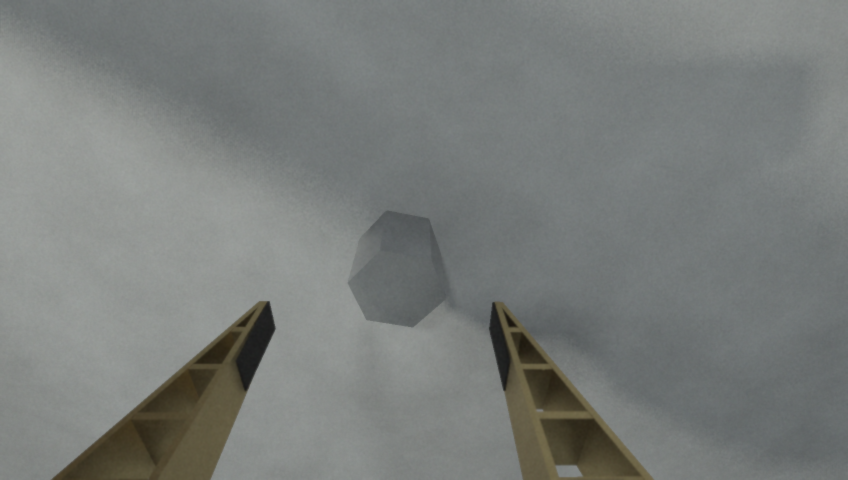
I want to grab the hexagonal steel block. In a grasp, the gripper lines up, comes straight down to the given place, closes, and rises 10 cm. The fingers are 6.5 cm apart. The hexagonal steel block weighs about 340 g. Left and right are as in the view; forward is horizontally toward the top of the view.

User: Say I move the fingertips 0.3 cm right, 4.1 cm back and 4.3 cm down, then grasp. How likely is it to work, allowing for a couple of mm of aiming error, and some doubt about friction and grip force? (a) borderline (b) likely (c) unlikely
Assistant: a
